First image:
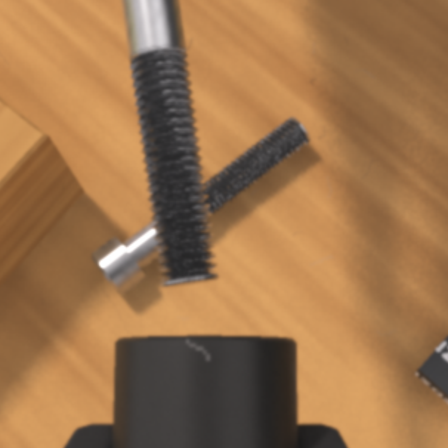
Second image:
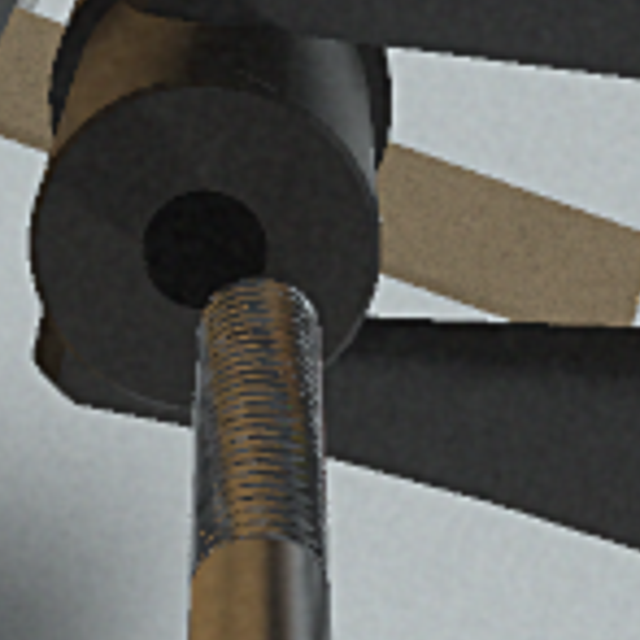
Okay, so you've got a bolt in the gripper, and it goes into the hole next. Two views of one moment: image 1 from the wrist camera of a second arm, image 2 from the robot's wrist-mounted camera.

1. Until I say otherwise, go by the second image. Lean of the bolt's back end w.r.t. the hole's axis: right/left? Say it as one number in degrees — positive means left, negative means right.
-2
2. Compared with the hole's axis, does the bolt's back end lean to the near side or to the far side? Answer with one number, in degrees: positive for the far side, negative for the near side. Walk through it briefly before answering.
If it were straight, the bolt would be seen about 20° from end-on
It's seen about 29° from end-on
Its back end leans 29 - 20 = 9° to the far side, so its leading end points to the near side
Final answer: 9
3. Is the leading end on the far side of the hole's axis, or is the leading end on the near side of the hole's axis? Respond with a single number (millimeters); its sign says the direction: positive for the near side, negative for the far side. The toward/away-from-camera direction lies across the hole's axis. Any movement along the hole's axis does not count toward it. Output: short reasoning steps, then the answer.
The second image: leading end at (258, 327), hole at (204, 250)
The first image: leading end at (190, 283), hole at (206, 338)
Let g be the gap along the axis, d the offset away from the second image's camera, and s the offset to the right in the second image
s ≈ 3.0 mm
In the second image it looks 3.5 mm out along the axis: 0.32 g + 0.95 d - 0.03 s = 3.5
In the first image it looks 5.3 mm out along the axis: 1.0 g + 0.01 d + 0.04 s = 5.3
Solving: g = 5.2 mm, d = 2.0 mm
Final answer: -2.0
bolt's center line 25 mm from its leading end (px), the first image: (155, 35)
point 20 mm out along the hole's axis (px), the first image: (206, 142)
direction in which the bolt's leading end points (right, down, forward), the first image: [0.14, 0.98, -0.13]
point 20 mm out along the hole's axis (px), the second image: (188, 397)
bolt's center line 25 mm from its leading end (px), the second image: (259, 628)
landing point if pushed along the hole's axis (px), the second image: (260, 292)
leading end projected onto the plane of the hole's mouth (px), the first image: (189, 337)
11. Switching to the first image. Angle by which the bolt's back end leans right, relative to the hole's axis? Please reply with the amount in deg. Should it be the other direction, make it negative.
-8
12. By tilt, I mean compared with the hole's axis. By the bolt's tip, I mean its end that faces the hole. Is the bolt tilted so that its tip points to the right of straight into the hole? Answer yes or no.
yes
